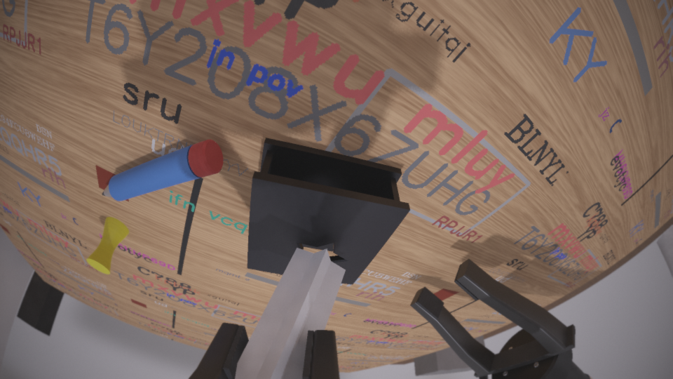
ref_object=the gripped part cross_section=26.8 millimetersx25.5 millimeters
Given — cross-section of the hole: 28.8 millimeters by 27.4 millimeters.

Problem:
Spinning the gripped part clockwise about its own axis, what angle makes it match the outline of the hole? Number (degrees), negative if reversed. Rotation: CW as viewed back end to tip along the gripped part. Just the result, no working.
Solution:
17
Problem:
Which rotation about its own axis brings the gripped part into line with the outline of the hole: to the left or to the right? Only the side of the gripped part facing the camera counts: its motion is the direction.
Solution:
Right
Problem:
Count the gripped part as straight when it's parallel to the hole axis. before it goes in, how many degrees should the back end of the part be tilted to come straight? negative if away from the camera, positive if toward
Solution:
-7°
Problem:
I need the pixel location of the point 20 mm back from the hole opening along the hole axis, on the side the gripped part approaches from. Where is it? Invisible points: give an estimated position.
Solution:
(316, 290)
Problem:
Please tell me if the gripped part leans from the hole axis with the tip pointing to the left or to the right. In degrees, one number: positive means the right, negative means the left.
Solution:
17
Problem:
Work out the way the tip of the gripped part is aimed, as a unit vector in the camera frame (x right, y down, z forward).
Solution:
[0.28, -0.58, 0.76]
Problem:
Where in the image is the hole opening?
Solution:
(318, 256)
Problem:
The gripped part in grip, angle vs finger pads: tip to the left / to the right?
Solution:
Right
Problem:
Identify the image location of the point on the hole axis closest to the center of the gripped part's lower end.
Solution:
(317, 265)
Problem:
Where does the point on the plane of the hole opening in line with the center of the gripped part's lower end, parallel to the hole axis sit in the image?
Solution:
(319, 254)
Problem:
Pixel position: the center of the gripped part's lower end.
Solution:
(319, 263)
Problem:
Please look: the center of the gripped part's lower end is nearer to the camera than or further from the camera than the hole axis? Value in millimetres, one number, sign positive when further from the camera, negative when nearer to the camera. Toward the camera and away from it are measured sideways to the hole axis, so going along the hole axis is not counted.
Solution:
-2.5
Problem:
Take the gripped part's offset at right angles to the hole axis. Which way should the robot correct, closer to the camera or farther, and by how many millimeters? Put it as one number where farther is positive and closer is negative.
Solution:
+2.5 mm
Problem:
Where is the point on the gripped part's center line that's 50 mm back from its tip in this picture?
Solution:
(280, 350)
